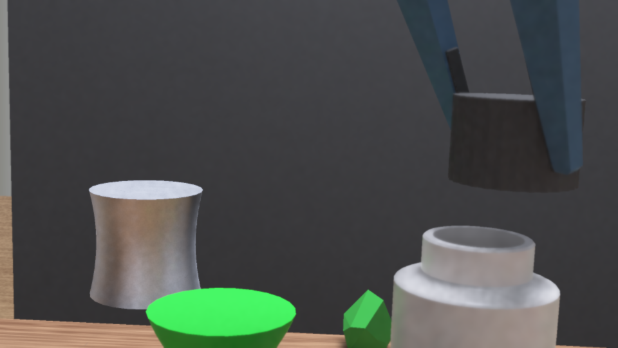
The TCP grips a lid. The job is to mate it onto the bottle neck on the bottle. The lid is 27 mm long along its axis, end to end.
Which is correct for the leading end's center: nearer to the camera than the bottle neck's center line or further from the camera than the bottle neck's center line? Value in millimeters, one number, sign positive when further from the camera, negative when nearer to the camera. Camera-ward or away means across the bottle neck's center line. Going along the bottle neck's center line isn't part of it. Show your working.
Leading end at (511, 181), bottle neck at (478, 237)
Gap along the axis ≈ 18.0 mm
Pushed straight on, it lands at (507, 236)
Its miss has a component of 3.7 px further from the camera
Scale that way ≈ 0.65 px/mm
Offset = 3.7 / 0.65 = 5.7 mm
Answer: +5.7

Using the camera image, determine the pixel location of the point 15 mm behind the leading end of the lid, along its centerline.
(515, 135)

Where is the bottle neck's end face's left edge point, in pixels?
(425, 232)

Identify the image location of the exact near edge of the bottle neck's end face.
(476, 249)

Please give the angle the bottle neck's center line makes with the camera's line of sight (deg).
78

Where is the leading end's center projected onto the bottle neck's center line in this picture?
(482, 182)

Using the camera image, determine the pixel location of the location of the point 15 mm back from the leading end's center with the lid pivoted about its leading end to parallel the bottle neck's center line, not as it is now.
(515, 135)
